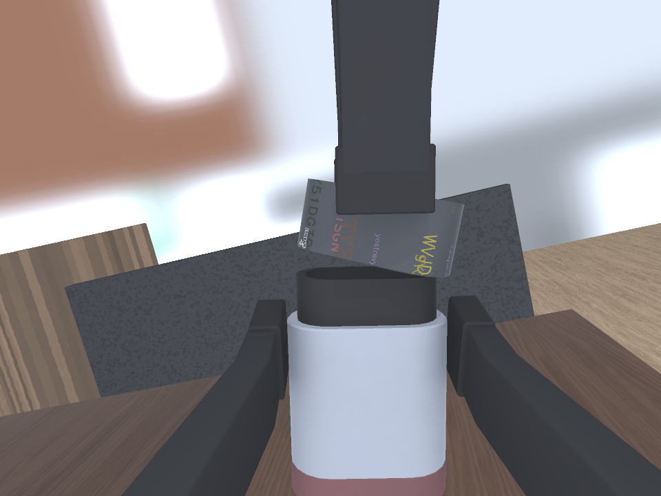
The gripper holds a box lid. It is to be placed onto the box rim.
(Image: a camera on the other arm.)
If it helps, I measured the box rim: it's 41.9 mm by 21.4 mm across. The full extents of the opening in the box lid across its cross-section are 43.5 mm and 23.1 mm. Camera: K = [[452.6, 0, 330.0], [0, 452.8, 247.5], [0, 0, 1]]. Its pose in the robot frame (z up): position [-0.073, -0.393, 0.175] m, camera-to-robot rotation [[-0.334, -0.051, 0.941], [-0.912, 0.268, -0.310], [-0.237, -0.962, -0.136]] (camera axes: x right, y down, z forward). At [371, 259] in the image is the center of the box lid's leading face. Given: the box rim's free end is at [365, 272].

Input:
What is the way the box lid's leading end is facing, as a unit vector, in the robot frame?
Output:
[0.12, 0.38, -0.92]
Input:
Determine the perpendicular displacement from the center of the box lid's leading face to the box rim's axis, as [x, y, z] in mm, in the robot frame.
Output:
[2.4, 0.7, 0.3]
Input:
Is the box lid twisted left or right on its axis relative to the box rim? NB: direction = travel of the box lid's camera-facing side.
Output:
Left
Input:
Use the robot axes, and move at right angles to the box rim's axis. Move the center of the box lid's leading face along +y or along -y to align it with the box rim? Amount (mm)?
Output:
+y, 0.7 mm
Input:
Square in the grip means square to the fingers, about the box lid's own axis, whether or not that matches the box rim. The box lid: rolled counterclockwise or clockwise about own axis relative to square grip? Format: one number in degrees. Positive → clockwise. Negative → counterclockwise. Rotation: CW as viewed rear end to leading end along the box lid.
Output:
22
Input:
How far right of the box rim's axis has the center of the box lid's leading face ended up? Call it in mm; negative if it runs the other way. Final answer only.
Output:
1.7
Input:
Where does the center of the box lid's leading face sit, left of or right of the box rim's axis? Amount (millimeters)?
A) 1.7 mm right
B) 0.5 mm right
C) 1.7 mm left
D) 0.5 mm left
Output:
A
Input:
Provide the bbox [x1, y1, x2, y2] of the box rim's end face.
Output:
[296, 265, 436, 279]
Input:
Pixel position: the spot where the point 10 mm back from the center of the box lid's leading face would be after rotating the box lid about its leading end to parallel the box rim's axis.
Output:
[370, 225]
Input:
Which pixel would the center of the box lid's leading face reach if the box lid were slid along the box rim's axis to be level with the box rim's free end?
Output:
[371, 273]
